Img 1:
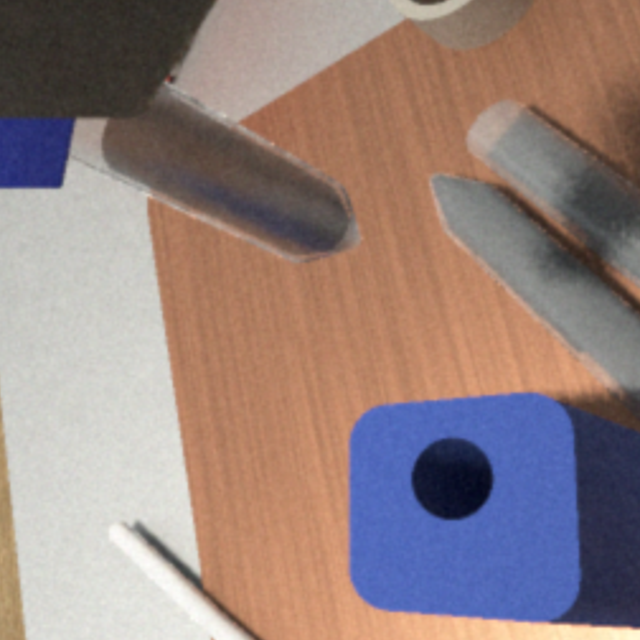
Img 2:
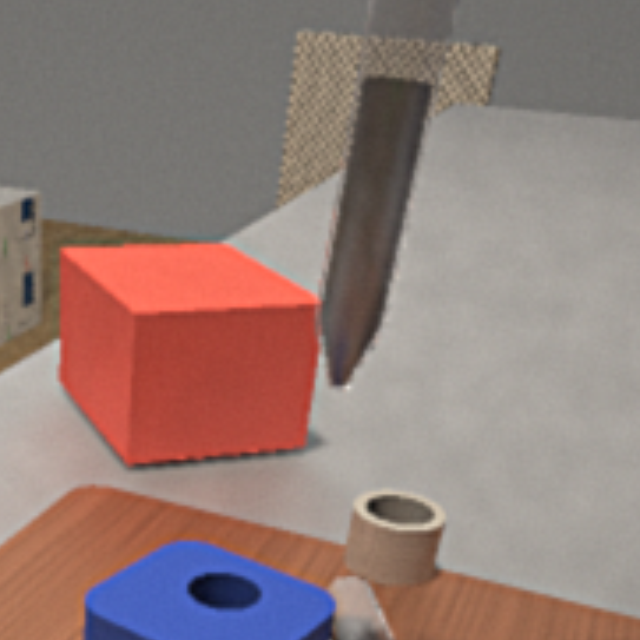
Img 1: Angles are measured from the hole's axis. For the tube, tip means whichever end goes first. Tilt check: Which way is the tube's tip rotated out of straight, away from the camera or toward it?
The tip is rotated 2° away from the camera.
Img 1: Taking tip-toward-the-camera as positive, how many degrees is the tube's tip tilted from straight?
-2 degrees
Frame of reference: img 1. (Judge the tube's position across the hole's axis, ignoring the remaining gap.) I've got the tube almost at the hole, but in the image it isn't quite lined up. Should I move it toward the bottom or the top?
bottom
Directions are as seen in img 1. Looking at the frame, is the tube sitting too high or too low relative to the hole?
Too high
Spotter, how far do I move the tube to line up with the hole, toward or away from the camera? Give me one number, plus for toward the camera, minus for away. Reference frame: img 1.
+15.3 mm
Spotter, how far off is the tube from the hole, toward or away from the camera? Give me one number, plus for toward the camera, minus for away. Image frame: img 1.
-15.3 mm
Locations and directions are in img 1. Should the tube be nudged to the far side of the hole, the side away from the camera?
No
